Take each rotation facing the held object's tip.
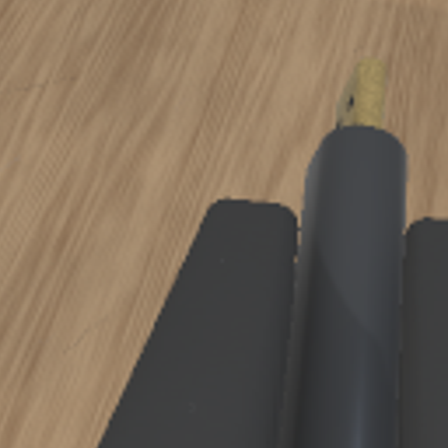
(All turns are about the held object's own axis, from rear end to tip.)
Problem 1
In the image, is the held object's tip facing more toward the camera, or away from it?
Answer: Away
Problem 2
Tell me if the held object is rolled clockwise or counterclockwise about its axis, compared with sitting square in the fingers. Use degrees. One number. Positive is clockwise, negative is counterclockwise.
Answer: -15
